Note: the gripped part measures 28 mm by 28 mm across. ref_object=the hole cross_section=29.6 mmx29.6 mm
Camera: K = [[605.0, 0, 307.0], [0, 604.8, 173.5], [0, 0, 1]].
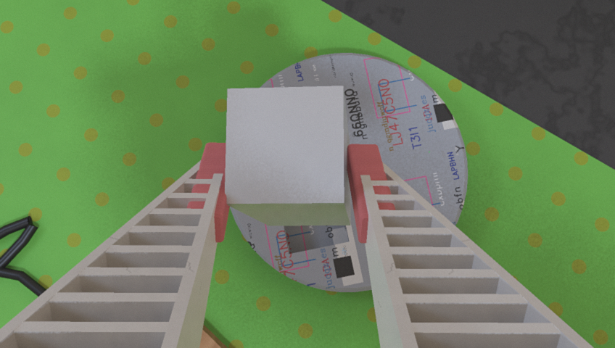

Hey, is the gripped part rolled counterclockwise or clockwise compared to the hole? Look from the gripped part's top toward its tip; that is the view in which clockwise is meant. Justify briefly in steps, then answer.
Across its tip, its midline runs from (269,185) to (350,184)
Matched to the hole, that would run from (269,193) to (349,176)
So it's rolled about 12° clockwise
Answer: clockwise
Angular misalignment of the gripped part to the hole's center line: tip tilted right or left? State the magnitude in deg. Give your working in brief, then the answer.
Tip at (309,184)
50 mm back along its center line: (292,157)
If it were straight, that would be at (306,155)
The difference has a component of 14.4 px left
At about 3.8 px/mm, that's 14.4 / 3.8 = 3.8 mm
Its top leans asin(3.8 / 50) = 4° that way, so its tip points right
Answer: right, 4°
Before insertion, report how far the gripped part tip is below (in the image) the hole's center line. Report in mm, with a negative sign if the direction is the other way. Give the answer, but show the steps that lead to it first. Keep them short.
Tip at (309,184), hole at (312,217)
Gap along the axis ≈ 85.7 mm
Pushed straight in, it lands at (311,212)
Its miss has a component of 5.4 px up in the image
Scale that way ≈ 2.06 px/mm
Offset = 5.4 / 2.06 = 2.6 mm
Answer: -2.6
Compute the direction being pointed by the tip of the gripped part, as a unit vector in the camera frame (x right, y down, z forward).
[0.09, 0.16, 0.98]
